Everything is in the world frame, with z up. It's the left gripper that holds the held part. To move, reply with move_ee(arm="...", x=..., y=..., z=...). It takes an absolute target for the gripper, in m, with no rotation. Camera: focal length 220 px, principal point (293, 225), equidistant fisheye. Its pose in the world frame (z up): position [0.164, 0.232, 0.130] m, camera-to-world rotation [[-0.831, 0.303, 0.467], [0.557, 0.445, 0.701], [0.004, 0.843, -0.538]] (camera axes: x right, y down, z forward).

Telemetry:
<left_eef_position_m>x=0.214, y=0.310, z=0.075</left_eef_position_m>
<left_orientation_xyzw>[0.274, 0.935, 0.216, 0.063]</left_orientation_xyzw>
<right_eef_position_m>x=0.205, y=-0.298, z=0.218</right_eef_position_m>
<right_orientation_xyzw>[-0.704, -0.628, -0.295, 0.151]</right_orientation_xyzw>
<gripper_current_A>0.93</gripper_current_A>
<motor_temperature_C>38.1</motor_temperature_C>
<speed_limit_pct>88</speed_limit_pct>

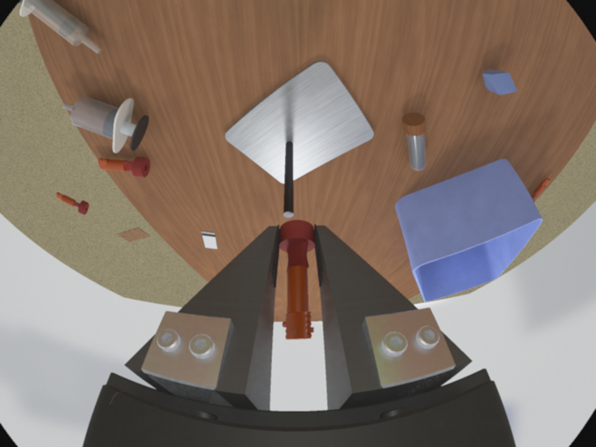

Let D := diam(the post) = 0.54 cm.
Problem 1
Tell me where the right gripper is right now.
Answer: x=0.205, y=-0.298, z=0.218

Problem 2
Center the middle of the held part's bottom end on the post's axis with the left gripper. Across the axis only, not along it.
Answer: move_ee(arm="left", x=0.218, y=0.308, z=0.075)

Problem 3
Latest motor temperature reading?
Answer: 38.1 C

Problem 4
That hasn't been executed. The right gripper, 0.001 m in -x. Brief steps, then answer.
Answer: Now at x=0.205, y=-0.298, z=0.218
Move by x=-0.001, y=0.000, z=0.000
x: 0.205 - 0.001 = 0.204
y: -0.298 + 0.000 = -0.298
z: 0.218 + 0.000 = 0.218
Answer: move_ee(arm="right", x=0.204, y=-0.298, z=0.218)
